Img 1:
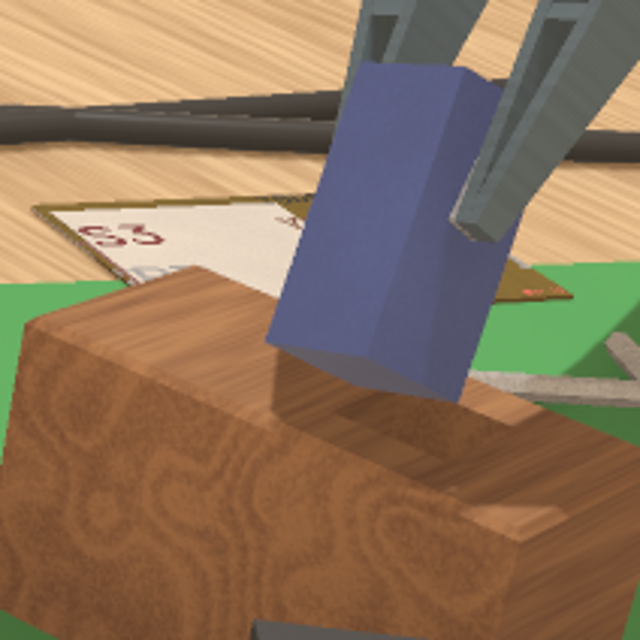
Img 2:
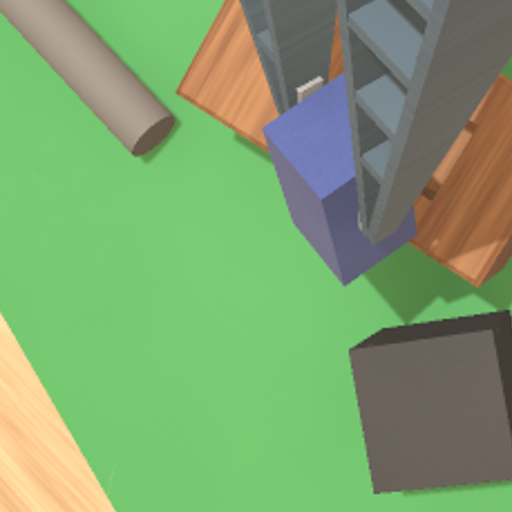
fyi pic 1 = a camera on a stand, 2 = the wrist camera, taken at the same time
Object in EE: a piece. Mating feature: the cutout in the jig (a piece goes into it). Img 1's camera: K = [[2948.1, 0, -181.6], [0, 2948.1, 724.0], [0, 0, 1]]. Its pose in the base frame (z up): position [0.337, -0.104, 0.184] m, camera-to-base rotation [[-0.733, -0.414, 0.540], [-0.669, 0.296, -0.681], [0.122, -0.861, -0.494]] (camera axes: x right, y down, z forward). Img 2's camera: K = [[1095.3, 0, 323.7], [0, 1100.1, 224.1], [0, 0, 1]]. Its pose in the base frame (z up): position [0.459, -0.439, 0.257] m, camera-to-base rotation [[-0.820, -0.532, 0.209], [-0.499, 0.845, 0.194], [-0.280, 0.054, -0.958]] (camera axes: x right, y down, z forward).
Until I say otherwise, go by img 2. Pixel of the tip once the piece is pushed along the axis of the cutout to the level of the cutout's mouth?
(368, 225)

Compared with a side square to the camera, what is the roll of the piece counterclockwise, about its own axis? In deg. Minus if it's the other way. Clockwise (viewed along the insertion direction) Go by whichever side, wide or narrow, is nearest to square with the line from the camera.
+25

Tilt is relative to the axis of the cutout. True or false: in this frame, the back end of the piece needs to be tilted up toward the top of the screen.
False

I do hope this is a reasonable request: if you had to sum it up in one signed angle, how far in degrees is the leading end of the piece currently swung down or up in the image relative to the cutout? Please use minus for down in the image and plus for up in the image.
-29°

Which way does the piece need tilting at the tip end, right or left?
Right

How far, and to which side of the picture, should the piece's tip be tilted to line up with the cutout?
7° to the right

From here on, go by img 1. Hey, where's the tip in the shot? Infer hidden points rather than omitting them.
(360, 372)

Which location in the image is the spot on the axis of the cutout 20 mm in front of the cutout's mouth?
(461, 272)

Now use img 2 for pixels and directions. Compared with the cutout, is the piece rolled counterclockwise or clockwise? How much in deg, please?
Clockwise, 17 degrees

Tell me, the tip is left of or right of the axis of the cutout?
Left

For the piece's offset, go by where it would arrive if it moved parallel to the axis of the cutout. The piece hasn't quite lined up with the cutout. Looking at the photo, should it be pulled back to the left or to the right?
It should be pulled back to the right.

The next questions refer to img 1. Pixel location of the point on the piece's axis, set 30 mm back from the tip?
(442, 134)

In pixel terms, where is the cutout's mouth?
(424, 420)

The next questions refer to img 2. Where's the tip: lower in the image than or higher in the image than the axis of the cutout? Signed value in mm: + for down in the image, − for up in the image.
+17.0

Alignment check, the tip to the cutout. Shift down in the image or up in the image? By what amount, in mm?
Up, 17.0 mm

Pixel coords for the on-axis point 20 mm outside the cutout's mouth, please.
(395, 138)

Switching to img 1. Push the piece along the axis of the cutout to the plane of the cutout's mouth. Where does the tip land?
(341, 457)

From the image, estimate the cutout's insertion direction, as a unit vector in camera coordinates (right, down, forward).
[-0.12, 0.86, 0.49]

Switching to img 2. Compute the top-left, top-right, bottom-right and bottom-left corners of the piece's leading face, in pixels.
(293, 222), (363, 173), (416, 235), (344, 287)

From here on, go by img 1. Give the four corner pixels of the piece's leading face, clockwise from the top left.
(264, 341), (366, 357), (458, 403), (356, 386)

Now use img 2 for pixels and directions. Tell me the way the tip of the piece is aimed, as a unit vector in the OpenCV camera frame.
[0.12, 0.44, 0.89]

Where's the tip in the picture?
(354, 229)

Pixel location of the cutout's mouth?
(417, 140)
